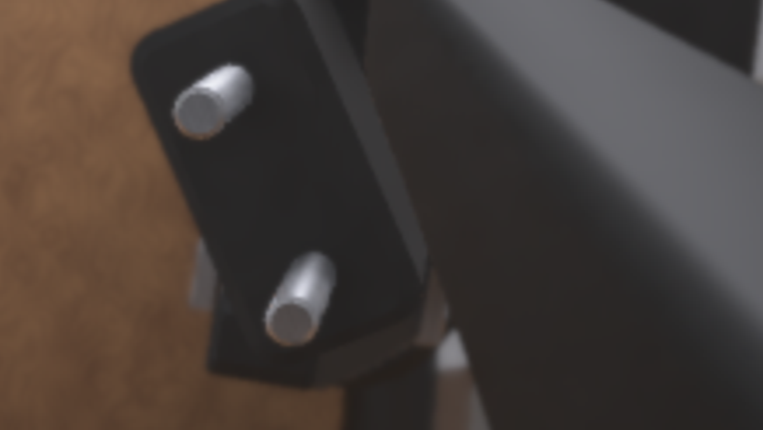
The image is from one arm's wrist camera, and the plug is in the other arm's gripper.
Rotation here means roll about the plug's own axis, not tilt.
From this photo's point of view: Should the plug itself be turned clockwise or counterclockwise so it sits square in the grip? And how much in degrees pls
31.8 degrees clockwise

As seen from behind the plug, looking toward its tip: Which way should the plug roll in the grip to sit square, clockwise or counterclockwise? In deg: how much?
31.8 degrees counterclockwise

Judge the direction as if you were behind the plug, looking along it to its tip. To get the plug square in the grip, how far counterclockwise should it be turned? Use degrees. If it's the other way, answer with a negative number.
31.8

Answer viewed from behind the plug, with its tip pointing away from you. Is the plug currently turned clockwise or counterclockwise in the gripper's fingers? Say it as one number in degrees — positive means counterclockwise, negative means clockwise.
-31.8

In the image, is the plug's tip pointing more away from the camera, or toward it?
Toward
